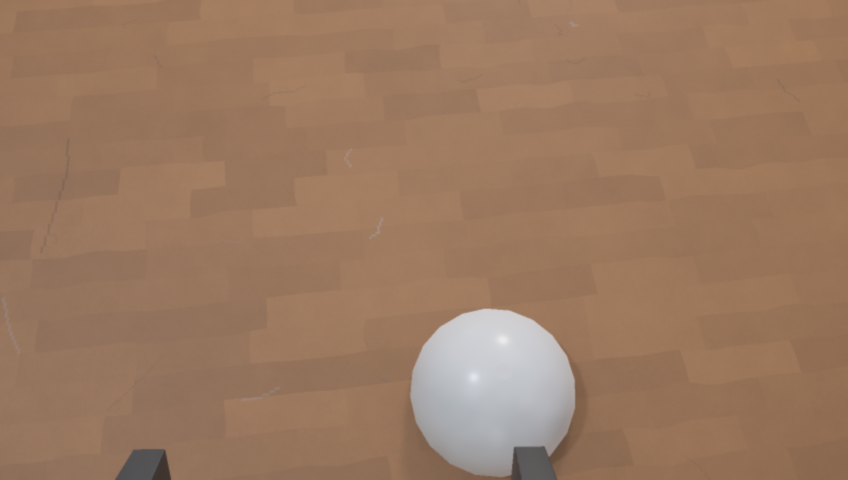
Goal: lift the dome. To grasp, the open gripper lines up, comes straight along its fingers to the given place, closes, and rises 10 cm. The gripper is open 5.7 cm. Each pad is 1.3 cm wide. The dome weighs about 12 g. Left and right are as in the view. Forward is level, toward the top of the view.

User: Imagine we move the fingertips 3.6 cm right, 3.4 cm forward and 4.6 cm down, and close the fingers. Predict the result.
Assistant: It's held firmly, and lifts cleanly.
